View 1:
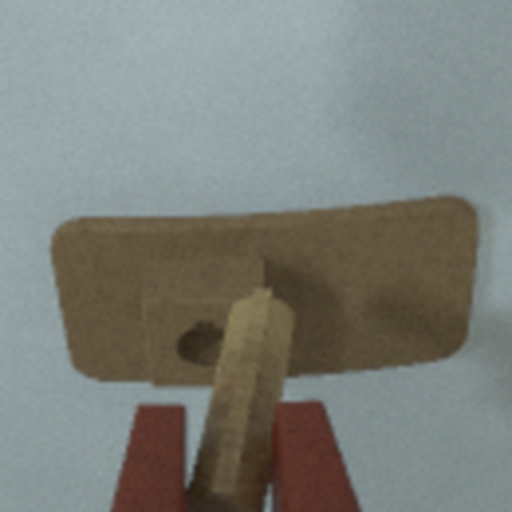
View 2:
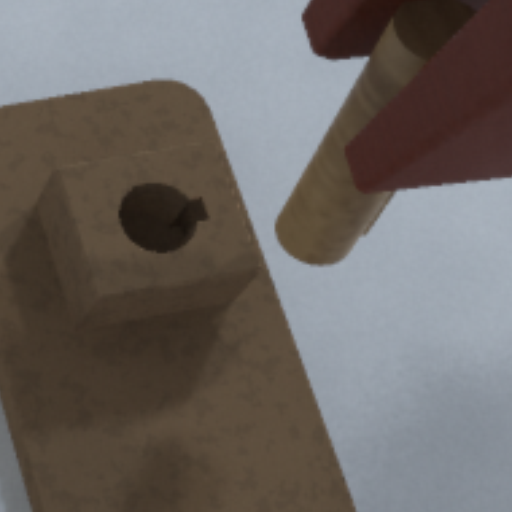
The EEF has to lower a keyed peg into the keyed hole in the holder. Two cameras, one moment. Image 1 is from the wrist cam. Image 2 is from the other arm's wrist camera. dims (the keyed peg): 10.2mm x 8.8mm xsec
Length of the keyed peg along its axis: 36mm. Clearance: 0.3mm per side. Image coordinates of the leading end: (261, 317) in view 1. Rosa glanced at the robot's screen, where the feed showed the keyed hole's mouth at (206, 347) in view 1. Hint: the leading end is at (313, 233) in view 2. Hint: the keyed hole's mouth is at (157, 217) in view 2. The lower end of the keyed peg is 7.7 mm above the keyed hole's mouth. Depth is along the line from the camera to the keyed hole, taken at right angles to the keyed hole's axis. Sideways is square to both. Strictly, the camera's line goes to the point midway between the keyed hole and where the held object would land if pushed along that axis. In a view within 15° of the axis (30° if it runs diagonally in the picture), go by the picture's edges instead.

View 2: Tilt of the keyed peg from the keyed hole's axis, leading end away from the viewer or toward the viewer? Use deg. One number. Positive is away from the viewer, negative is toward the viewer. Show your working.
If it were straight, the keyed peg would be seen about 33° from end-on
It's seen about 38° from end-on
Its rear end leans 38 - 33 = 5° away from the viewer, so its leading end points toward the viewer
=> -5
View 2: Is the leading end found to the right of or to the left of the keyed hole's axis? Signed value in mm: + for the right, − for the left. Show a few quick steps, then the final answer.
Leading end at (313, 233), keyed hole at (157, 217)
Gap along the axis ≈ 7.7 mm
Pushed straight in, it lands at (288, 259)
Its miss has a component of 127.1 px to the right
Scale that way ≈ 8.47 px/mm
Offset = 127.1 / 8.47 = 15.0 mm
=> 15.0
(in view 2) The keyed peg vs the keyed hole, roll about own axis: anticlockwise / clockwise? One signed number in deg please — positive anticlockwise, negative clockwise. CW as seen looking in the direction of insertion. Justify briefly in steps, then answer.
Across its leading end, its midline runs from (271, 239) to (356, 228)
Matched to the keyed hole, that would run from (271, 241) to (355, 226)
So it's rolled about 3° clockwise
=> -3
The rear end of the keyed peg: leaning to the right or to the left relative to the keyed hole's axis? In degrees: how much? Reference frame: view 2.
7° left
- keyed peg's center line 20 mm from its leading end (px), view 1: (242, 420)
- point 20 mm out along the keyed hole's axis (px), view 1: (205, 441)
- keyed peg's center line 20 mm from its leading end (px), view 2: (378, 131)
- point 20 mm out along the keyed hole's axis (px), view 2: (211, 142)
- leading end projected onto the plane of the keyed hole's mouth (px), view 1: (259, 282)
